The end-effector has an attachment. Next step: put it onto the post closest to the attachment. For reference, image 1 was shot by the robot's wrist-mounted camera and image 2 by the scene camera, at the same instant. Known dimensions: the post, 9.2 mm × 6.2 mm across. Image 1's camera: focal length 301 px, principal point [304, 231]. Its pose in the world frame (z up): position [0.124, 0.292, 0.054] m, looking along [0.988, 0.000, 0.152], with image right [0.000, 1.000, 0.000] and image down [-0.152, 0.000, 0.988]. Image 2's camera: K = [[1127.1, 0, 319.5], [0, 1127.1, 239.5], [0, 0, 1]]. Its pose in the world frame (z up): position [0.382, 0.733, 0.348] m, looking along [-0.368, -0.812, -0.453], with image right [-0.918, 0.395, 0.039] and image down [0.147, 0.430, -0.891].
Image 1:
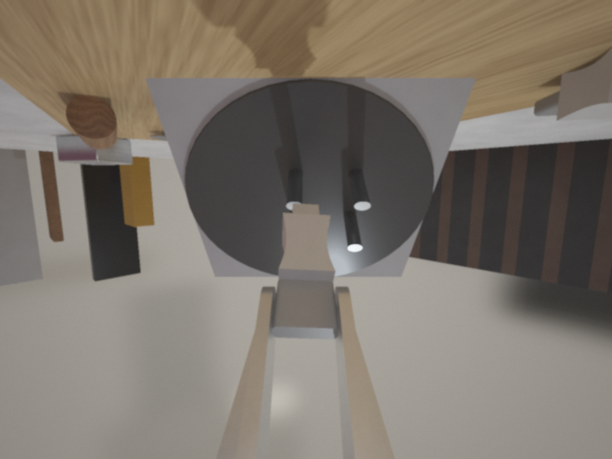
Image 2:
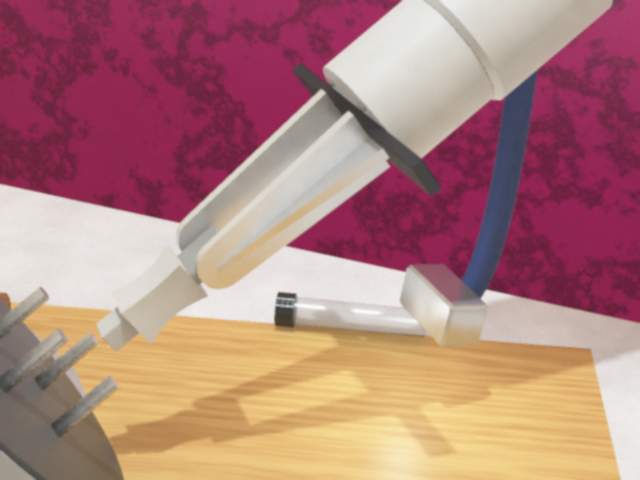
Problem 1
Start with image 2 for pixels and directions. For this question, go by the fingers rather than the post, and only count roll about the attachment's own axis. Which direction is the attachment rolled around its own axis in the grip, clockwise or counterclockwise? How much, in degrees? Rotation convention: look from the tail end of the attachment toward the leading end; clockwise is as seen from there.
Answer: clockwise, 4°
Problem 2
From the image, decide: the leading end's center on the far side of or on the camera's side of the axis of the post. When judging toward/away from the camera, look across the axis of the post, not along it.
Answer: camera's side
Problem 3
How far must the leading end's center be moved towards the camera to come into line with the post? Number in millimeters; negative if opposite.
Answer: -4.9
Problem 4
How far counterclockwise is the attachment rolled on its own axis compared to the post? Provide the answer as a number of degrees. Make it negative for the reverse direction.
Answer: -4
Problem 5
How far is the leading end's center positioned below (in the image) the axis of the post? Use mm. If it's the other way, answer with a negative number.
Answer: 3.5
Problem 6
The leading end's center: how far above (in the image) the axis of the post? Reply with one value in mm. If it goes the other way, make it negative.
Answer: -3.5
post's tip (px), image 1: [294, 206]
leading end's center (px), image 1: [305, 211]
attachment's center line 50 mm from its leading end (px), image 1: [305, 288]
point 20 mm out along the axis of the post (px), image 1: [293, 231]
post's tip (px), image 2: [93, 338]
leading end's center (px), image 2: [106, 338]
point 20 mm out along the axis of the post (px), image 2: [127, 310]
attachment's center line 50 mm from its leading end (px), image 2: [189, 268]
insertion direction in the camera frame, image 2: [-0.76, 0.64, -0.03]
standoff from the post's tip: 5.1 mm
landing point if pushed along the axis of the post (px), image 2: [97, 345]
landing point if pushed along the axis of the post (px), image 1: [305, 205]
